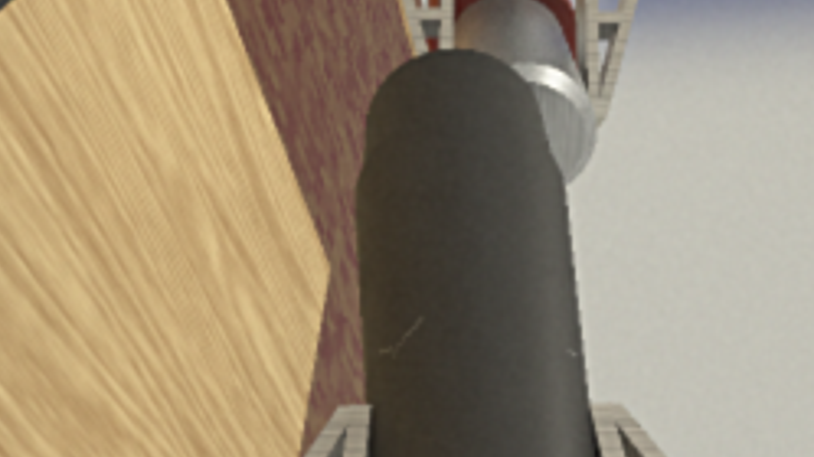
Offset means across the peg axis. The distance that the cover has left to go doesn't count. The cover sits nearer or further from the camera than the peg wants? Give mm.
Nearer, 3.1 mm.

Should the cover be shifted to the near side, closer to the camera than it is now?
No

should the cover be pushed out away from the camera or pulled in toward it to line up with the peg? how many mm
pushed out away from the camera, 3.1 mm

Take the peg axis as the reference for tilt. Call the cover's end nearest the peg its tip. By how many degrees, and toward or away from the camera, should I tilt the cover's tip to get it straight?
5 degrees, away from the camera.

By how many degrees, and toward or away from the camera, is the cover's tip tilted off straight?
5 degrees, toward the camera.

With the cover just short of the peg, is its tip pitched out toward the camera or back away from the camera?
Out toward the camera

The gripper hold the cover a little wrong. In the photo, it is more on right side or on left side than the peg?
Left side

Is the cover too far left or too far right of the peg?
left
